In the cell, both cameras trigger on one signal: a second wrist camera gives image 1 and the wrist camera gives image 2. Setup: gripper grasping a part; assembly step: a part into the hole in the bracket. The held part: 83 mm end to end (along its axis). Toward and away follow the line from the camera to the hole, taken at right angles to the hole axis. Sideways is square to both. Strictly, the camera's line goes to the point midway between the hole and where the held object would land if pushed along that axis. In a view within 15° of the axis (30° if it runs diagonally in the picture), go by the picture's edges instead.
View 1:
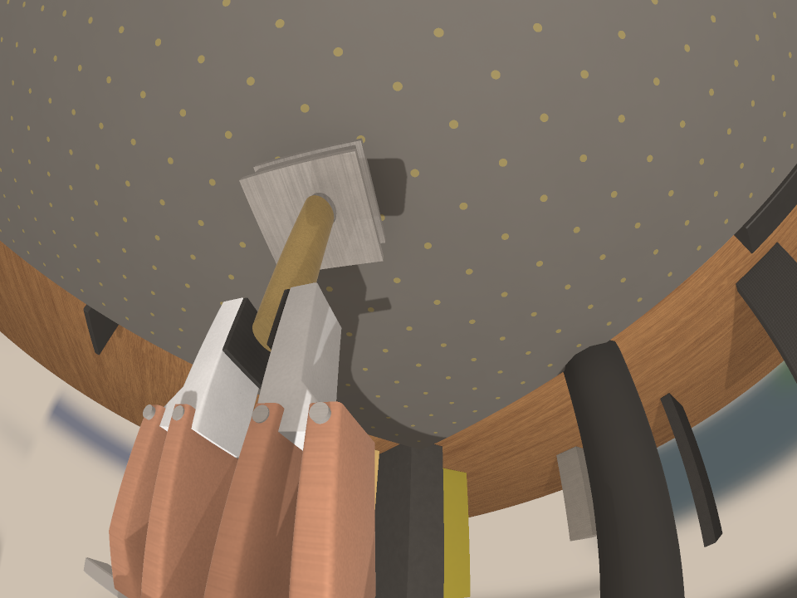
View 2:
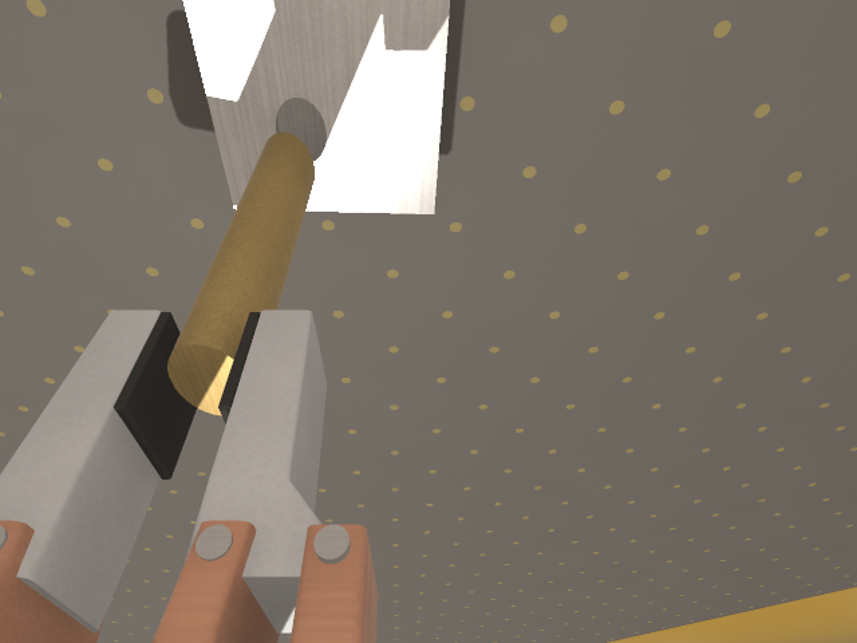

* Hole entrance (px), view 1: (322, 209)
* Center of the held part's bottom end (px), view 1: (318, 213)
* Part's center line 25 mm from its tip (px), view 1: (308, 240)
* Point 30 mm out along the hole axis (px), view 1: (308, 238)
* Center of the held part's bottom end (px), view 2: (289, 166)
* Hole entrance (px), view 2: (301, 132)
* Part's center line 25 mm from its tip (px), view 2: (272, 213)
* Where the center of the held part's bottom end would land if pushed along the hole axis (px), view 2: (295, 144)
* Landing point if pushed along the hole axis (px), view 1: (324, 202)
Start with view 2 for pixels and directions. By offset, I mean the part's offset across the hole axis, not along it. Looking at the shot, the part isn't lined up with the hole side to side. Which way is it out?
Left
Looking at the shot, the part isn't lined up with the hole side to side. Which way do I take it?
Right
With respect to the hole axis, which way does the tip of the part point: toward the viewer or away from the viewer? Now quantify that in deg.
Away, 1 degree
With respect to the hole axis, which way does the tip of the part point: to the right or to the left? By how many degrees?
Right, 3 degrees
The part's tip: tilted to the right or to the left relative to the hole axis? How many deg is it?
Right, 3 degrees
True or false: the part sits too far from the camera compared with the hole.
True
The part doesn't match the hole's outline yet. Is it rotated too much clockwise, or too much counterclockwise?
It's rotated too much counterclockwise.
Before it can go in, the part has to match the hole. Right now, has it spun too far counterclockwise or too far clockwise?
counterclockwise
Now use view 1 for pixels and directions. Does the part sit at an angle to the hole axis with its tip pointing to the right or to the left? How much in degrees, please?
Left, 3 degrees
